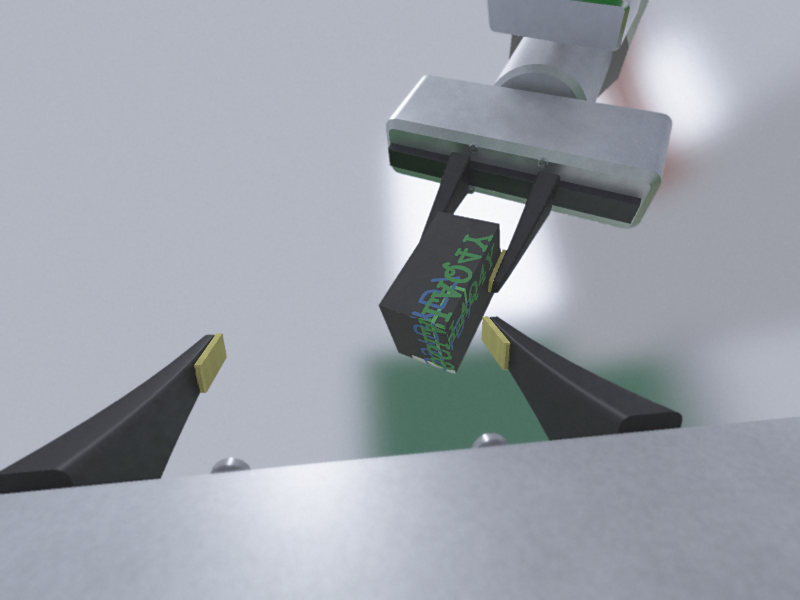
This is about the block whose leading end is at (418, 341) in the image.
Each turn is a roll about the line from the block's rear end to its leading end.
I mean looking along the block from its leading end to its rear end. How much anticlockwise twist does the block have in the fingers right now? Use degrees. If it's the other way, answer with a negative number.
8
